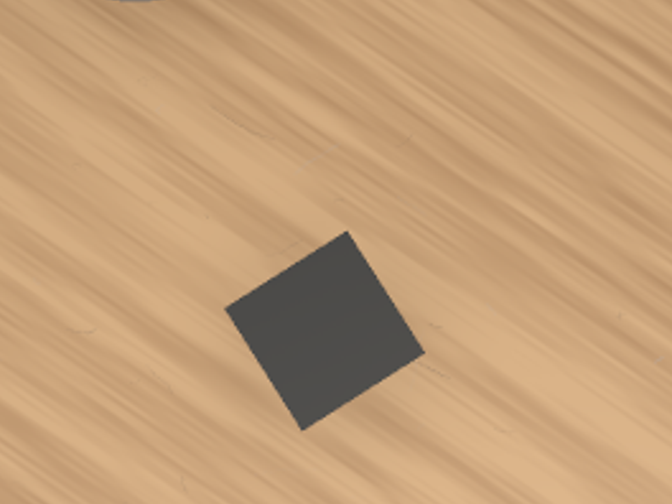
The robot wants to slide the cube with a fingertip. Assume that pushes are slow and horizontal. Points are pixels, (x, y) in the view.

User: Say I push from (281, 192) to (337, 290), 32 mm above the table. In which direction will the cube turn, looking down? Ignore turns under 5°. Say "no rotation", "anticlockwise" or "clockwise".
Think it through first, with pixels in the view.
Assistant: In the view, it goes mostly down.
The center of mass is at (327, 334).
The push's line passes right of the center of mass.
Pushing down, right of the center of mass, turns it clockwise.
Answer: clockwise
